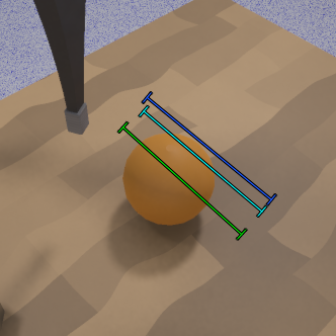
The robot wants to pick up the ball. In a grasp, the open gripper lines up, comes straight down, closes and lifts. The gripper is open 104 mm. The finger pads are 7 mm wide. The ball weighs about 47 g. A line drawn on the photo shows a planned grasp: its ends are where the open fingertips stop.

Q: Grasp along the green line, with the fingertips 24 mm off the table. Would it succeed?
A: Yes
